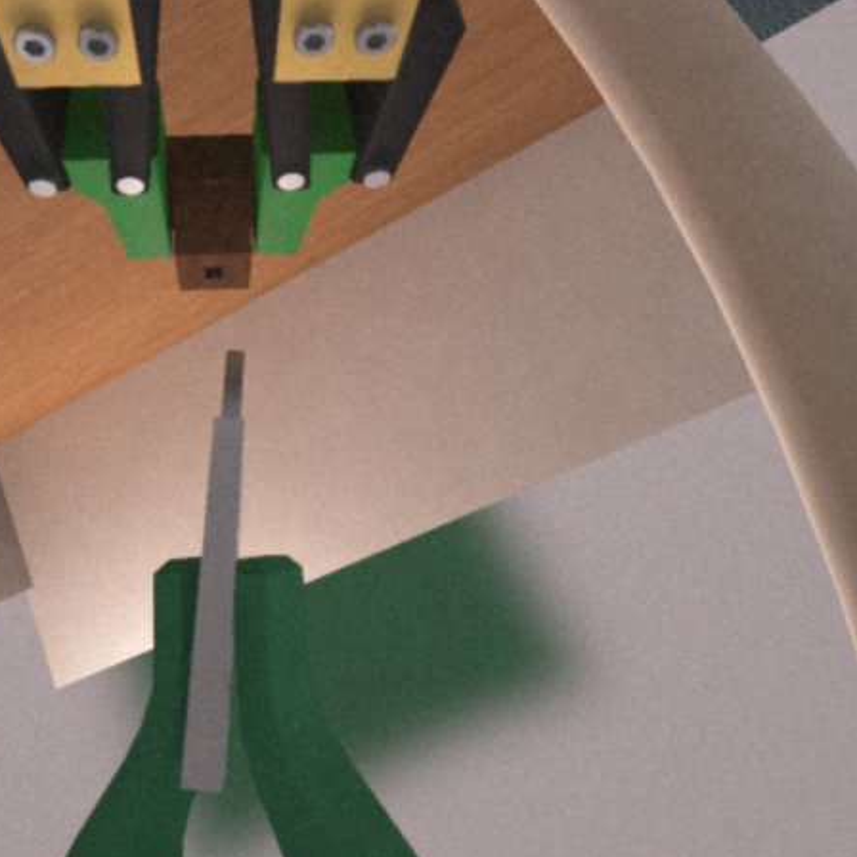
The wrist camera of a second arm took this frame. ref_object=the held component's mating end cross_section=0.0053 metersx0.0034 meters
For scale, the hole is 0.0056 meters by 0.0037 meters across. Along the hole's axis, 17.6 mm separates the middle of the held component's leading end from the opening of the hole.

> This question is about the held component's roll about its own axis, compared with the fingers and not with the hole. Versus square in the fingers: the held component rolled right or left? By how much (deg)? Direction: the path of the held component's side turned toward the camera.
Can't tell exactly from this view: somewhere between 23.0° right and 55.0° right. I'd look again from closer, or from another side.
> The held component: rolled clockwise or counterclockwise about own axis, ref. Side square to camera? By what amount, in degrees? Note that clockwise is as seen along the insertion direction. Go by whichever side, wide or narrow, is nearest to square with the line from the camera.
Can't tell exactly from this view: probably between 9.0° clockwise and 23.0° counterclockwise. A closer look or another angle would help.
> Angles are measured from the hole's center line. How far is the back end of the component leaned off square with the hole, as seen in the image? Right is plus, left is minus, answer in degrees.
-6.4°
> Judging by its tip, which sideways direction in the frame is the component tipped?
Right
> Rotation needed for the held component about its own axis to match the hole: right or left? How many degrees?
Unclear from this view: somewhere between 24.0° left and 8.0° right. A closer look or another angle would help.
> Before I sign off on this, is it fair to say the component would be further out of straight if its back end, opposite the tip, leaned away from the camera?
No
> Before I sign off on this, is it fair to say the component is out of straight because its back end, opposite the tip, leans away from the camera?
No
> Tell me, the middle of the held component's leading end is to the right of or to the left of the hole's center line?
Right
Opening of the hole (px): (214, 272)
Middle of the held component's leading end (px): (236, 355)
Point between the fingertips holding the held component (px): (227, 556)
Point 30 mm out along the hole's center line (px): (218, 423)
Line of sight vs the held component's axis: 67.0°
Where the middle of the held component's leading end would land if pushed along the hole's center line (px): (232, 271)
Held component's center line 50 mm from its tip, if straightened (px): (250, 663)
